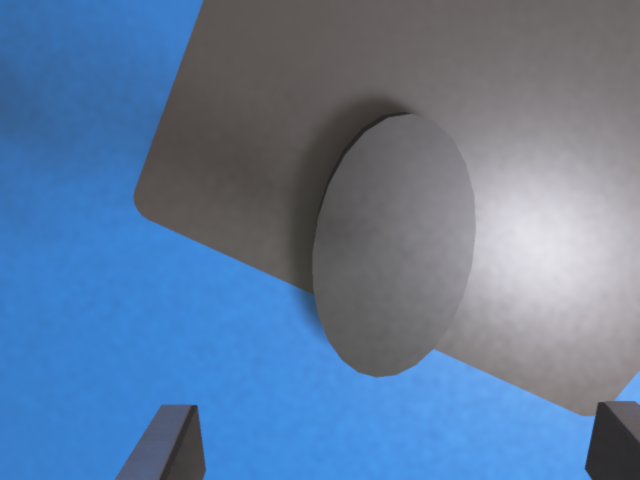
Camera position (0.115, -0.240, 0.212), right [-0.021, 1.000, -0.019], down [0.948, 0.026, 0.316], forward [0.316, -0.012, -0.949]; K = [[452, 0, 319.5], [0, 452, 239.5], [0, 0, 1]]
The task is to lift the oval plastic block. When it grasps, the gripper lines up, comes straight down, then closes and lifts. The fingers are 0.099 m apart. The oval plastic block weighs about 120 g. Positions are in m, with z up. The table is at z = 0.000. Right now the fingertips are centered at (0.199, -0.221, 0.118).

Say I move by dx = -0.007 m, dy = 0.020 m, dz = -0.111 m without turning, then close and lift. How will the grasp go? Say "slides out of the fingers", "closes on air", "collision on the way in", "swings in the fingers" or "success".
success

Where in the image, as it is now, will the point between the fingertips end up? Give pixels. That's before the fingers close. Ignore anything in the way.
(404, 260)

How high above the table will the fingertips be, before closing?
0.008 m
